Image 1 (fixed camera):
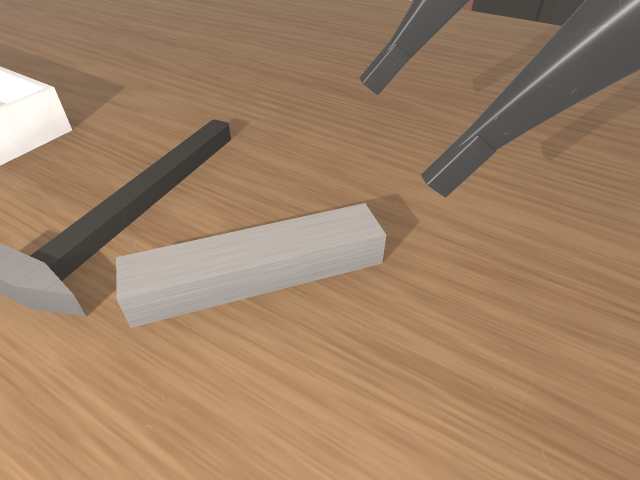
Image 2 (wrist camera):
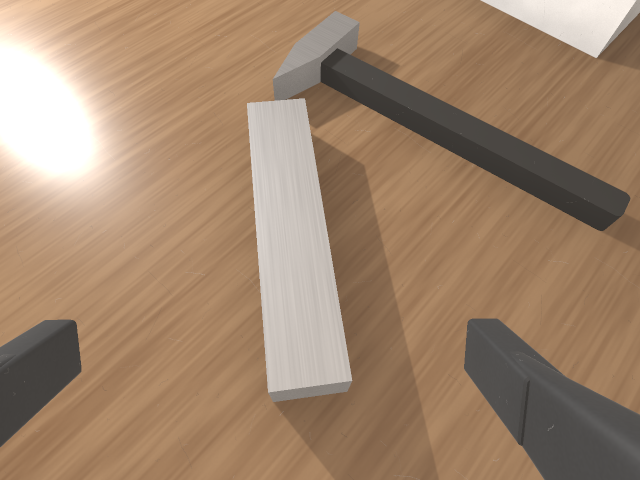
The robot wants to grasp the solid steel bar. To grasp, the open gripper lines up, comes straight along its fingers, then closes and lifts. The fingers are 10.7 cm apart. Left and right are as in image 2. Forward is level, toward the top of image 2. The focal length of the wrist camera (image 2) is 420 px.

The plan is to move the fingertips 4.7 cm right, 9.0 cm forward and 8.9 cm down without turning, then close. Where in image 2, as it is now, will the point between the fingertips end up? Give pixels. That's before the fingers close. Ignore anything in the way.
(376, 229)

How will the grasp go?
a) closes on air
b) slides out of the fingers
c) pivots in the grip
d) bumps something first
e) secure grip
d

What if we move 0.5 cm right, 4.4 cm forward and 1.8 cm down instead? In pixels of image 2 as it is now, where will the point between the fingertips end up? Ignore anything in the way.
(298, 238)

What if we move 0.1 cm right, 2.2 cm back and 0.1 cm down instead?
(275, 431)
